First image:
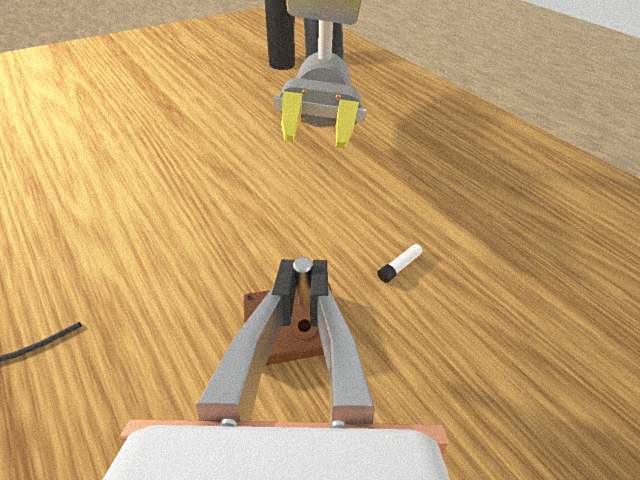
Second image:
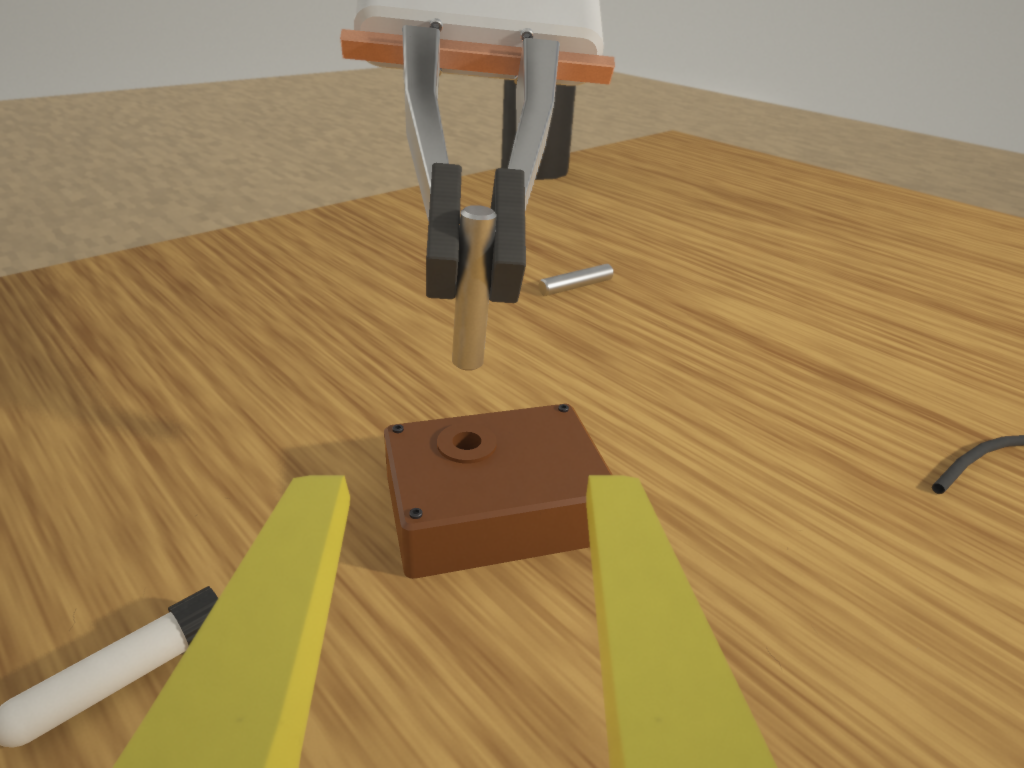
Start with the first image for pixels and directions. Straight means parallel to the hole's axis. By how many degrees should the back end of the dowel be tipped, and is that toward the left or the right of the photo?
3°, toward the right.
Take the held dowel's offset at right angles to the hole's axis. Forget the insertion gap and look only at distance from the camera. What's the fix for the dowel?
Move it toward the camera.
